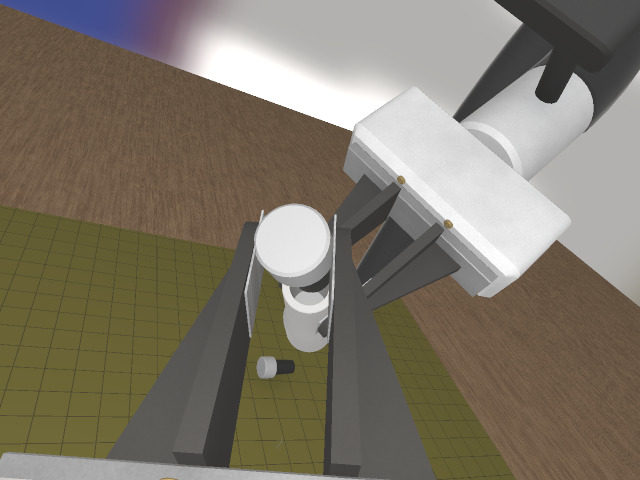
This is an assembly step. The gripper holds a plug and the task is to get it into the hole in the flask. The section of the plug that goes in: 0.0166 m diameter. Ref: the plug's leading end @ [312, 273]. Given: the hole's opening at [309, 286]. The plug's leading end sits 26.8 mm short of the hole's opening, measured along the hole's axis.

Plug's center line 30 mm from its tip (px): [296, 247]
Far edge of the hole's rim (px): [309, 267]
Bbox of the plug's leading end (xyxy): [292, 254, 332, 292]
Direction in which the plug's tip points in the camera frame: [0.16, 0.33, 0.93]
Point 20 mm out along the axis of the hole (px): [309, 271]
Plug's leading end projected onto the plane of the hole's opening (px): [311, 292]
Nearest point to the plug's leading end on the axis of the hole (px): [309, 266]

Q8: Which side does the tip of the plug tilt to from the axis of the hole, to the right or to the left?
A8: Right

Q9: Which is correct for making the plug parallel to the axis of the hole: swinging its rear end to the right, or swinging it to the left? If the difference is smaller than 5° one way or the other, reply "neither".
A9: Right

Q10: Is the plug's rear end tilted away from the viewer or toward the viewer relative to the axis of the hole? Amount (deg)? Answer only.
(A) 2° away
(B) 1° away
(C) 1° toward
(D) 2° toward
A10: D

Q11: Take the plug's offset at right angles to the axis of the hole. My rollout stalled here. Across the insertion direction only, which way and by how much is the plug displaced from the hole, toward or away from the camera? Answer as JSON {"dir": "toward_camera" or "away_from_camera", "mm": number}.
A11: {"dir": "toward_camera", "mm": 3}

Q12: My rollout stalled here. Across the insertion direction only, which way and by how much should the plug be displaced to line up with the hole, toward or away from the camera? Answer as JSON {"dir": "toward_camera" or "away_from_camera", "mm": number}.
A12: {"dir": "away_from_camera", "mm": 3}

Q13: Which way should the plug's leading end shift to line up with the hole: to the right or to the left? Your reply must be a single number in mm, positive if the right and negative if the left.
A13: -1

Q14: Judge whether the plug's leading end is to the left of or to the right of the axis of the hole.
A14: Right
